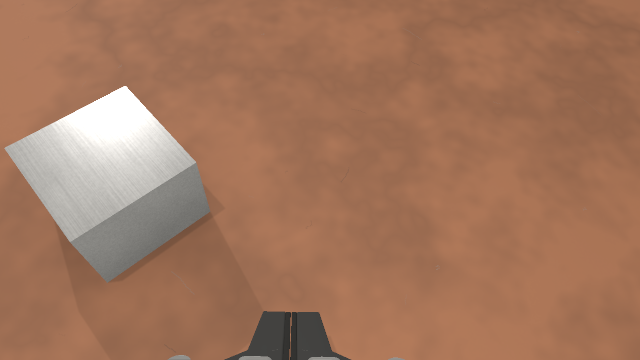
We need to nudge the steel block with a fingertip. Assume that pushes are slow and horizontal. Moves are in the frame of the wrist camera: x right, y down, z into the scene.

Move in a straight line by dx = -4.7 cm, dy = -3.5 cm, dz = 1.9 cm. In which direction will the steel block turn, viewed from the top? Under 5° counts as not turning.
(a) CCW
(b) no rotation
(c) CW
b

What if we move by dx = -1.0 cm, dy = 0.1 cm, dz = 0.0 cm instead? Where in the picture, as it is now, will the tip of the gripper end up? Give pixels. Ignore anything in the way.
(254, 340)

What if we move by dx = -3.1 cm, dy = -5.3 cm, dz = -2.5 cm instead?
(133, 120)

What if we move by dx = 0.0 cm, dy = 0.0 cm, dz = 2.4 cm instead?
(295, 309)
